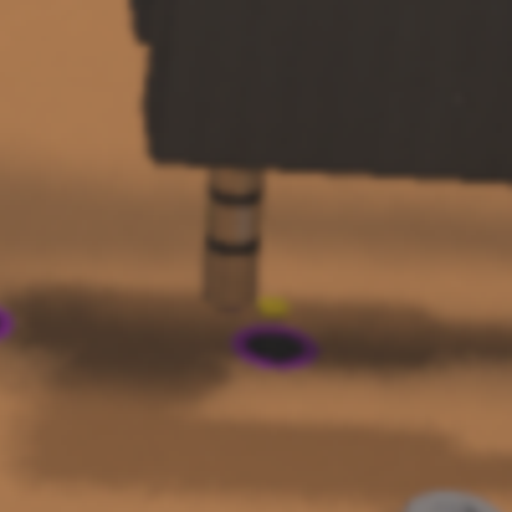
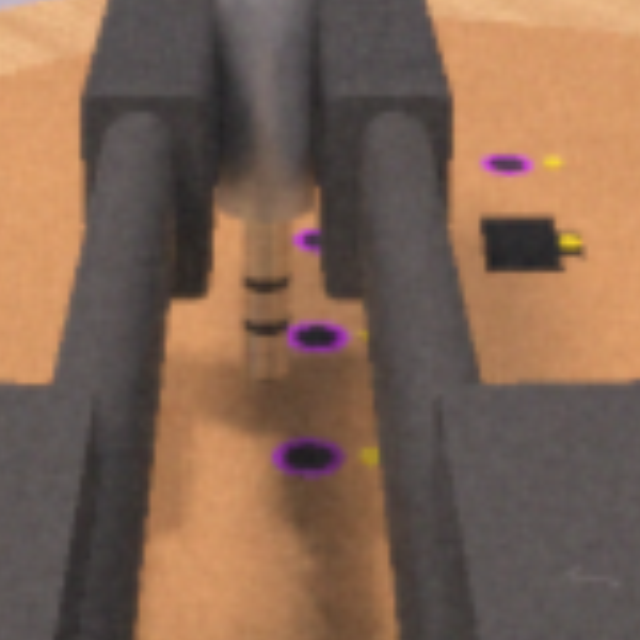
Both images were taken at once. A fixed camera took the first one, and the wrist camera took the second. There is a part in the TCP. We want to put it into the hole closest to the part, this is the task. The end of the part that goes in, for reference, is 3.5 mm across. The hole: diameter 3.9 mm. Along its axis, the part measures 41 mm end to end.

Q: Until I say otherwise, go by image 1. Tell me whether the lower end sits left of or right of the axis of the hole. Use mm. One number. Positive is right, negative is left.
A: -3.2
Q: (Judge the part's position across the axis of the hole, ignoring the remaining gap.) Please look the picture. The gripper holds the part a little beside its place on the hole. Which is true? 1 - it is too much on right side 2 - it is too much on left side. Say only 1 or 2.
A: 2
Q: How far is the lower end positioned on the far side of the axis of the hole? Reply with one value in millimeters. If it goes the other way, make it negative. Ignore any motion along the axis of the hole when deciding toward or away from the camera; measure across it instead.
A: -3.7
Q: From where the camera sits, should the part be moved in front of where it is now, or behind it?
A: behind
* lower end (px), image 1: (228, 301)
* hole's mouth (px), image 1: (275, 347)
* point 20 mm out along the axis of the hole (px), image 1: (311, 69)
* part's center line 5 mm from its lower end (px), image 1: (232, 231)
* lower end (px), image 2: (265, 375)
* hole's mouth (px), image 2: (308, 457)
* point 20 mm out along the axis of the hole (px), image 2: (311, 218)
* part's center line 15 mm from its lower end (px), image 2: (266, 191)
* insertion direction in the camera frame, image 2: [0.00, 0.95, 0.30]
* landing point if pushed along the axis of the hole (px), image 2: (265, 432)
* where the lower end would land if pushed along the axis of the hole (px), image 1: (219, 370)
